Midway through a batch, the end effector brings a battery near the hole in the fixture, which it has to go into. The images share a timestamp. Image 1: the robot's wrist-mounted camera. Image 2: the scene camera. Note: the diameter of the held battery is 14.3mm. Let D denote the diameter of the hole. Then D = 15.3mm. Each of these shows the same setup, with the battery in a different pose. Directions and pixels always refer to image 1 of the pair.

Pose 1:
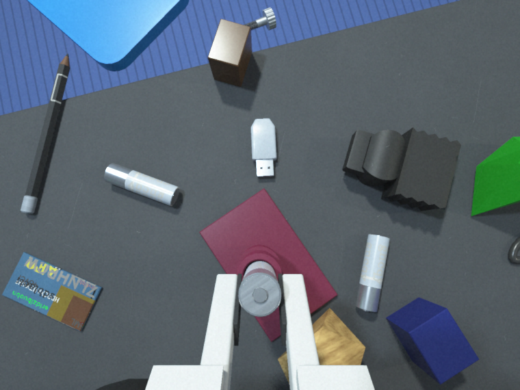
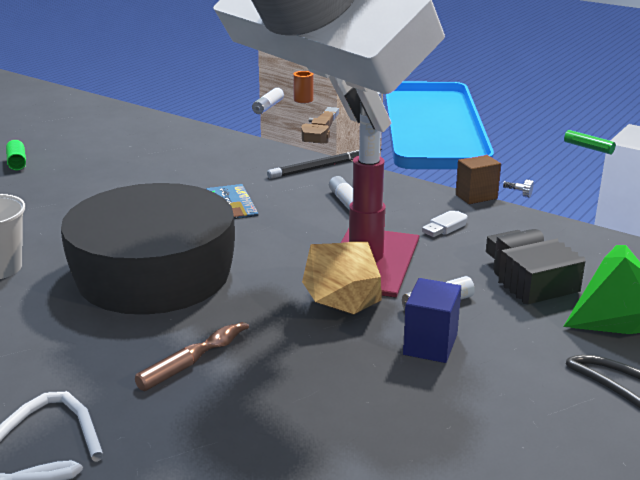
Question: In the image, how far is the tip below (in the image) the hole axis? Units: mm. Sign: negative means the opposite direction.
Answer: 0.0
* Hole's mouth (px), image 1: (259, 276)

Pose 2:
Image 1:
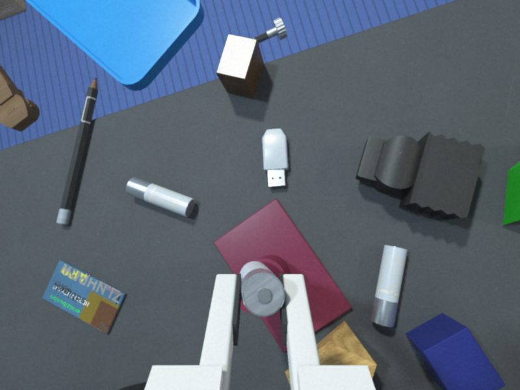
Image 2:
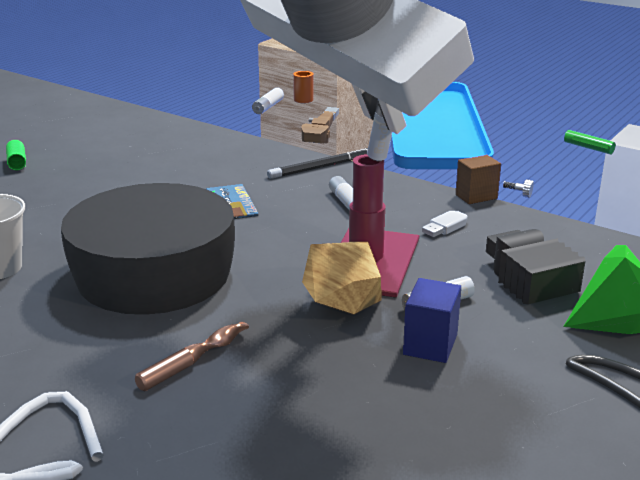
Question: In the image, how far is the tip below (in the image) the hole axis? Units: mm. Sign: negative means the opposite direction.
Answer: -6.7
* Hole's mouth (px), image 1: (253, 290)

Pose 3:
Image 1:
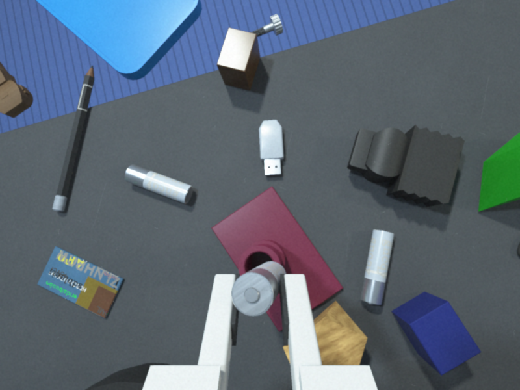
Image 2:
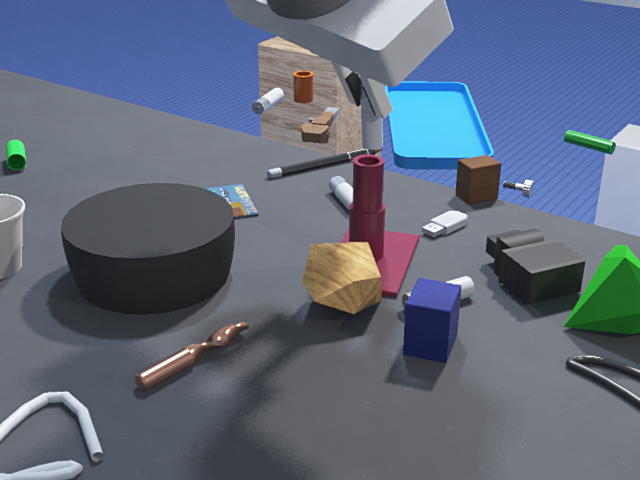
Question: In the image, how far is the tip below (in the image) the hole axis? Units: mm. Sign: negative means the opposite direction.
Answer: 3.2
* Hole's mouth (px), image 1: (259, 266)

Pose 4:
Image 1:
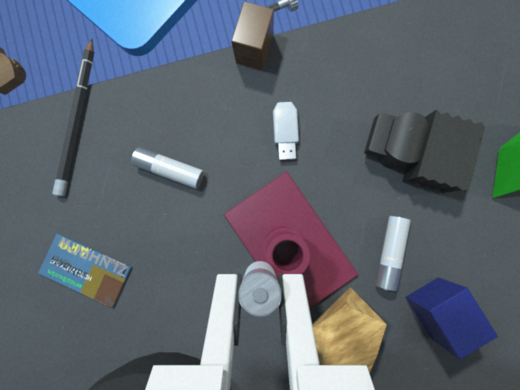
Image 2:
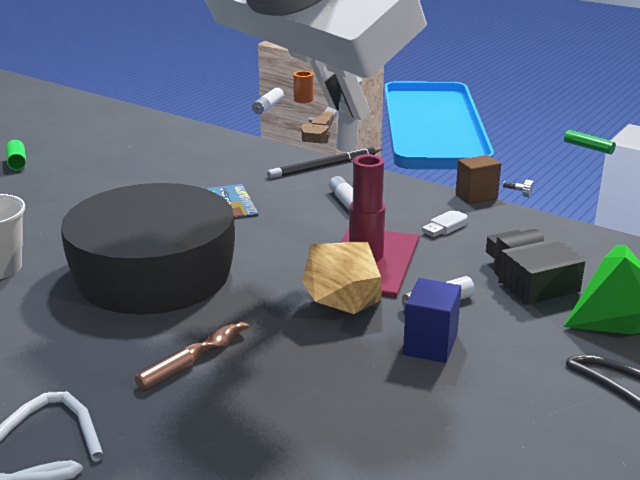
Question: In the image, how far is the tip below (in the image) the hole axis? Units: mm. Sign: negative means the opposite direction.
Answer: 8.8
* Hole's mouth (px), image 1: (287, 256)

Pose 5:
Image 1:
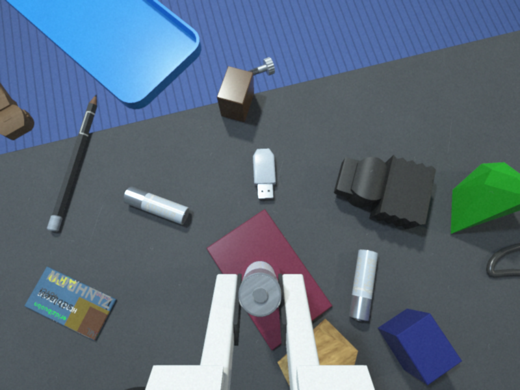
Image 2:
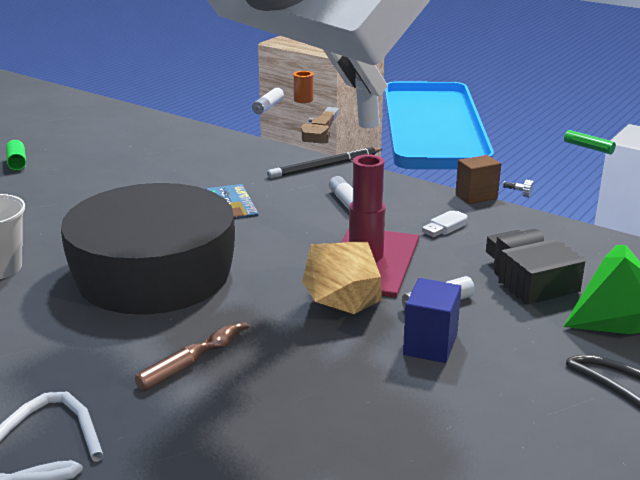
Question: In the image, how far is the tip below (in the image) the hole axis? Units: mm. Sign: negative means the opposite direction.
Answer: 0.2
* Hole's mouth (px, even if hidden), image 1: (260, 276)
